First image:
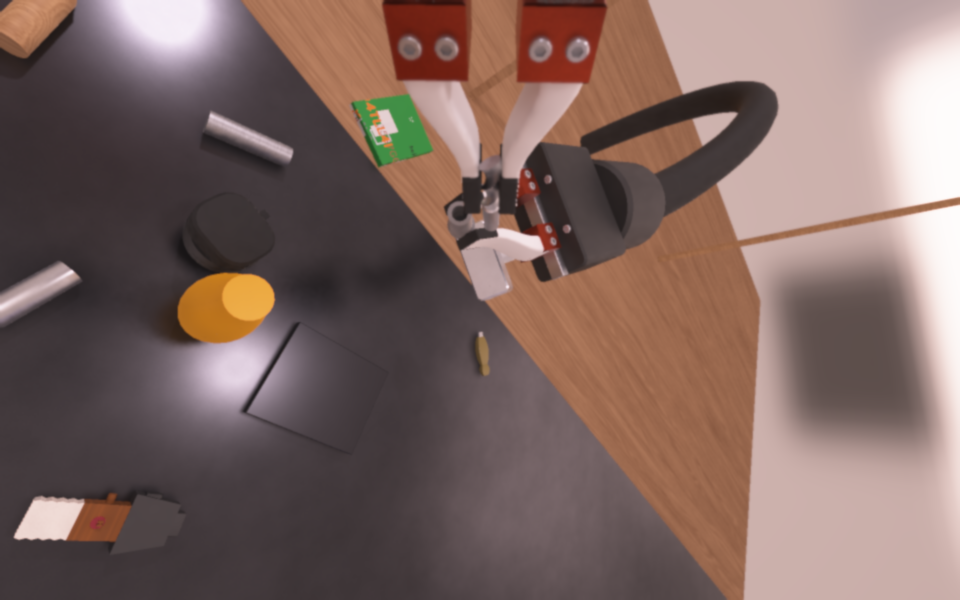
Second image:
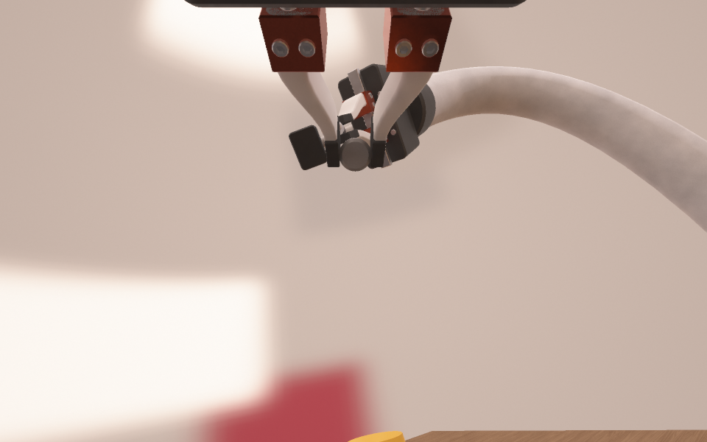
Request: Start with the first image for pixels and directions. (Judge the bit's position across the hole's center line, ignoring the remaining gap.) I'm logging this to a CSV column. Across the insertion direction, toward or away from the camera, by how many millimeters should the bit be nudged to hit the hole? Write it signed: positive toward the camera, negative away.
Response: -6.0
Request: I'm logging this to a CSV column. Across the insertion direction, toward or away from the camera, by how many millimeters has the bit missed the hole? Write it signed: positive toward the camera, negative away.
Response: 6.0
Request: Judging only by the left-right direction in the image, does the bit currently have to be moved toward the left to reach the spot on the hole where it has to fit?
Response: Yes
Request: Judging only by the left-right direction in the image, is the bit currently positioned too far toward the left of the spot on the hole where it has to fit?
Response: No
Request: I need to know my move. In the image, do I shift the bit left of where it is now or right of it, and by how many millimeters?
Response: Left of it, 15.6 mm
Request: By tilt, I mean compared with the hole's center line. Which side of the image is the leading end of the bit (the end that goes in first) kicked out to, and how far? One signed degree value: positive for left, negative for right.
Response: -3°
